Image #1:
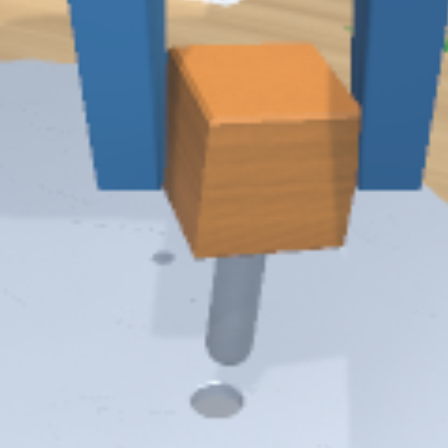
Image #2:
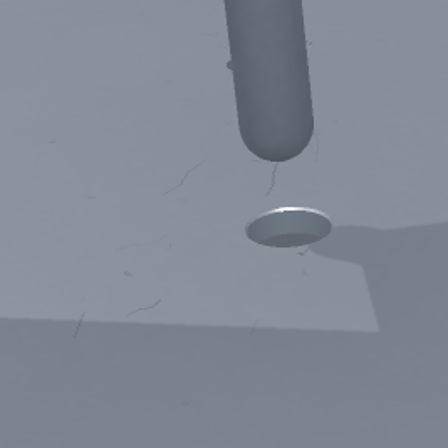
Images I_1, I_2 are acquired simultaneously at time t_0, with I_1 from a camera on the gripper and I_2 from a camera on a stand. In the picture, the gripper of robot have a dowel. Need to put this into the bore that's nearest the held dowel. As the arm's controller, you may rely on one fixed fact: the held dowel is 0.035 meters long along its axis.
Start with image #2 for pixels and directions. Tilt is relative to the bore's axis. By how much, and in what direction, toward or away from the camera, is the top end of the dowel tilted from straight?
5.2° toward the camera
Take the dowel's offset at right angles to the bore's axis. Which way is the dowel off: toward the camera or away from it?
Toward the camera, 1.0 mm.
